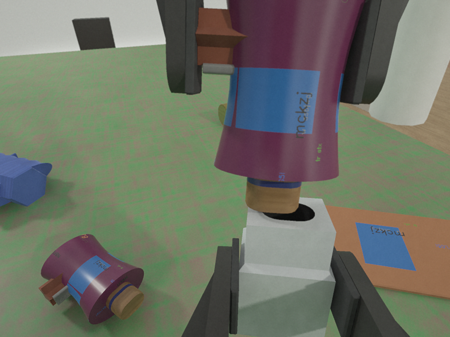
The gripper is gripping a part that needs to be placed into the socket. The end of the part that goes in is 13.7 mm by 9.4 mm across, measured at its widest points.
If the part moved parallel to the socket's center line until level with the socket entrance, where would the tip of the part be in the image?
(270, 210)

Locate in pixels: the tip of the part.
(271, 205)

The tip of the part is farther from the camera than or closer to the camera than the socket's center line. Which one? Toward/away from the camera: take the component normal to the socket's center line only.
Closer

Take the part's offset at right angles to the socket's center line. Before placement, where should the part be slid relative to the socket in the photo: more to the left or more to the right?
It should be slid more to the right.

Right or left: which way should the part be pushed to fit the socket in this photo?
It should be pushed to the right.

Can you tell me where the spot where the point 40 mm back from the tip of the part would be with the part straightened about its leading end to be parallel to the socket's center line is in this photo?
(285, 36)

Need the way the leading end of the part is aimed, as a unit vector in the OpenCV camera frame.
[-0.05, 0.96, 0.28]

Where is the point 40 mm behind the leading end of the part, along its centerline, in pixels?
(289, 38)

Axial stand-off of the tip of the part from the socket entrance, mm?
1.7 mm

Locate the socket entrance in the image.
(287, 210)

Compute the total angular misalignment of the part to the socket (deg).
5.4°
